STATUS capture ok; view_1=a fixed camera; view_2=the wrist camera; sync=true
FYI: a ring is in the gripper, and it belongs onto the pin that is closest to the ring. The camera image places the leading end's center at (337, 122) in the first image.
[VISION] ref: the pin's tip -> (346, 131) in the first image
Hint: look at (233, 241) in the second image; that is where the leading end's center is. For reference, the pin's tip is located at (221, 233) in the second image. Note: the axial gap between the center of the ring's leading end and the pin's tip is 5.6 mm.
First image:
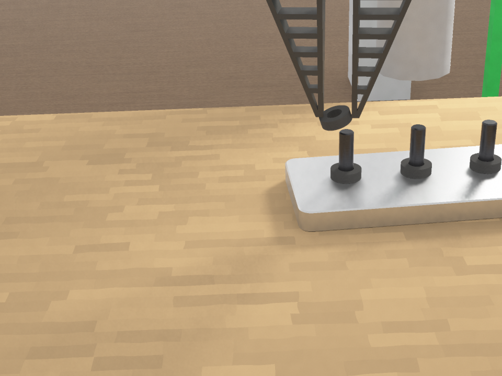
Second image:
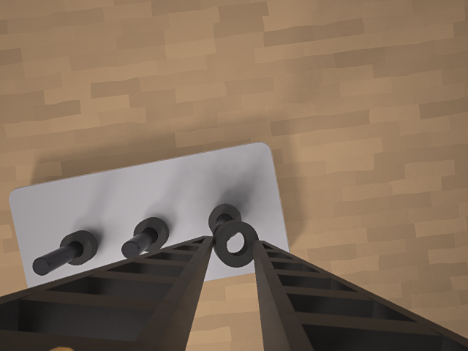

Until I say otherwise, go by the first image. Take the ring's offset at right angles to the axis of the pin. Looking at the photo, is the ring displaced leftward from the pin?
Yes
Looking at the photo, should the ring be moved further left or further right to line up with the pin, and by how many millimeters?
Further right, 6.4 mm
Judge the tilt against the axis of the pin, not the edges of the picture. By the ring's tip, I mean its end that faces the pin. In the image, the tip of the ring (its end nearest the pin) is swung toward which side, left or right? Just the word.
right
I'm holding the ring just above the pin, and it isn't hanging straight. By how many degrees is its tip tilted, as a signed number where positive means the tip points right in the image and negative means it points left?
17°
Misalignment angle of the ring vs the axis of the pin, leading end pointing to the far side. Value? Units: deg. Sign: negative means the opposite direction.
7
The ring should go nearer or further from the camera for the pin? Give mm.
Nearer, 2.2 mm.
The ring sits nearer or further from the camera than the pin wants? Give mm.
Further, 2.2 mm.
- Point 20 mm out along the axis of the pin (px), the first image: (347, 103)
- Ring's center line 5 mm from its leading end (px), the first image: (335, 116)
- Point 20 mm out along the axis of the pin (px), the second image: (218, 246)
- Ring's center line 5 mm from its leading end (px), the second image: (236, 243)
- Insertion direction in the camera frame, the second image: [0.02, -0.03, 1.00]
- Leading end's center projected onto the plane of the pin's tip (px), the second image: (234, 238)
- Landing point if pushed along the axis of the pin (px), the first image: (337, 130)
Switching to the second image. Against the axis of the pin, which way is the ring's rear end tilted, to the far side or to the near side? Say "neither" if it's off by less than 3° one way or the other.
Near side
